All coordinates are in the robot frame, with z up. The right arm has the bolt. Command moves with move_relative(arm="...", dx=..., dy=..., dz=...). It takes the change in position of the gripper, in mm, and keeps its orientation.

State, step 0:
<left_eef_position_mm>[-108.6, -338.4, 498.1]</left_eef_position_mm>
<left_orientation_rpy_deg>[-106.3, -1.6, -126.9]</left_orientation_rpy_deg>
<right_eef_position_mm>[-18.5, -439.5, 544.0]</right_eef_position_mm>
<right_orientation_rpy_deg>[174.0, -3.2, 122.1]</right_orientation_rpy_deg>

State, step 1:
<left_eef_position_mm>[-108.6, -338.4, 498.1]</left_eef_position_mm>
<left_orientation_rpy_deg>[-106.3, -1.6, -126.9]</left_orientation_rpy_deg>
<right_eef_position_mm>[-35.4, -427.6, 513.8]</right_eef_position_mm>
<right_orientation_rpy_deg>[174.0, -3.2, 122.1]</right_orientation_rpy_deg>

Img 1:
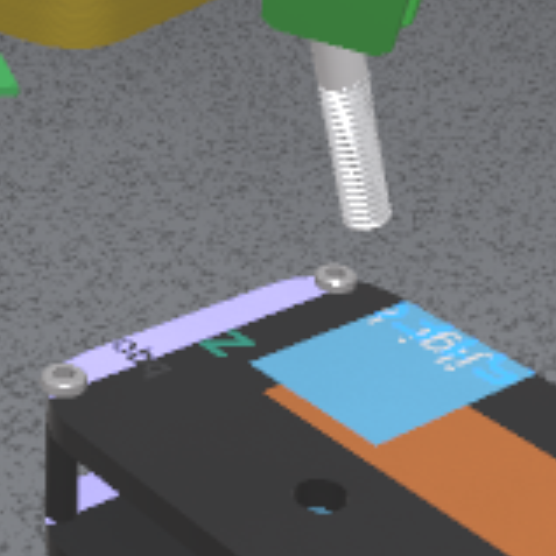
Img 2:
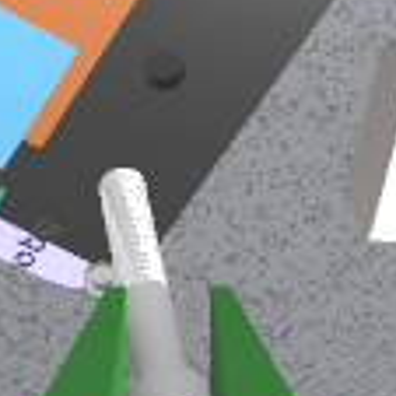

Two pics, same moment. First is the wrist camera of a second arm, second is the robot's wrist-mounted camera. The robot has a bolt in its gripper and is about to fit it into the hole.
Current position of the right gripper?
[-35.4, -427.6, 513.8]
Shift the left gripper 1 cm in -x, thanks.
move_relative(arm="left", dx=-10.0, dy=0.0, dz=0.0)
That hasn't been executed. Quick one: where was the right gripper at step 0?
[-18.5, -439.5, 544.0]
